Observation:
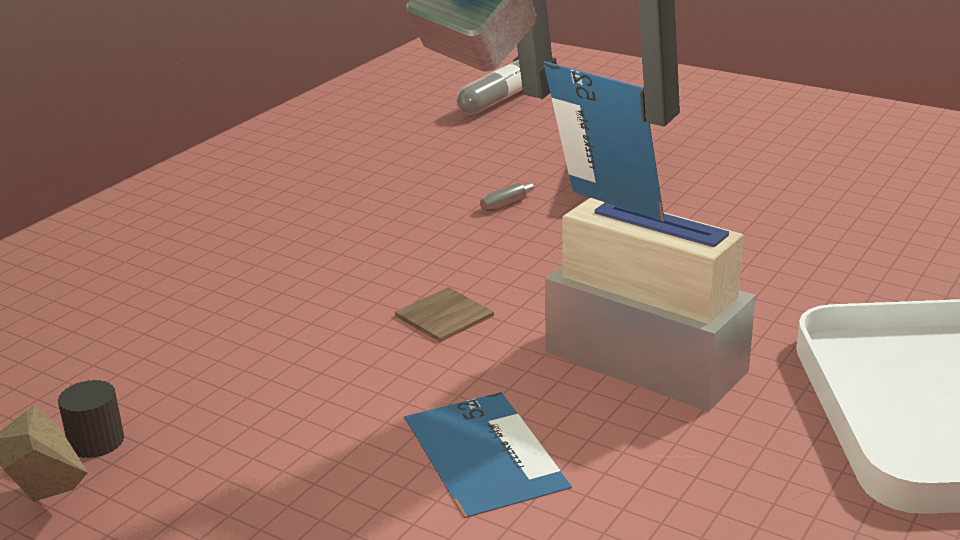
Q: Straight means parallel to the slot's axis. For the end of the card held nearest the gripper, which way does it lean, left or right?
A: left

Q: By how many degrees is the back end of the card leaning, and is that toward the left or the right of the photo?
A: 8°, toward the left.

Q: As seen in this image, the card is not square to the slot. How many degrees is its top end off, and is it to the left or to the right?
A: 8 degrees, to the left

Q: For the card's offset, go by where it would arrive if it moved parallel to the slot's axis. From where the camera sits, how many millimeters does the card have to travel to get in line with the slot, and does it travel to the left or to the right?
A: 21.8 mm, to the right

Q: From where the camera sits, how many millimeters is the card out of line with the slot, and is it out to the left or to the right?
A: 21.8 mm, to the left

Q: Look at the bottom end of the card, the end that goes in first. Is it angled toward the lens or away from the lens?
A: away

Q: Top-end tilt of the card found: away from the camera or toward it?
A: The top end is tilted 20° toward the camera.
